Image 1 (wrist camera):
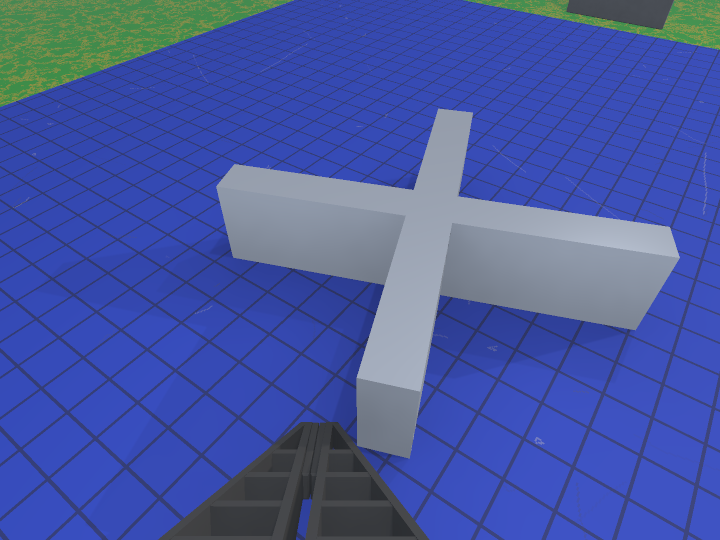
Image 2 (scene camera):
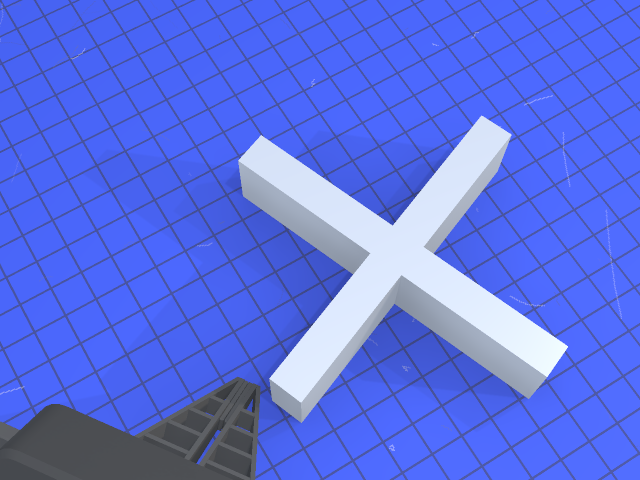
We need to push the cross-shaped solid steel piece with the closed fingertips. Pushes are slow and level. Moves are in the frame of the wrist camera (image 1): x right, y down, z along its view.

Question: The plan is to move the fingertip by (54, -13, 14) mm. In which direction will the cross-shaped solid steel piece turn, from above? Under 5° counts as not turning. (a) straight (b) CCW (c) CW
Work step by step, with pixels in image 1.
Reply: The push goes from (319, 432) to (517, 369).
In image 1, it goes mostly right.
The center of mass is at (427, 243). Projected to the push's height, it's at (425, 260).
The push's line passes below the center of mass.
Pushing right, below the center of mass, turns it counterclockwise.
Answer: b
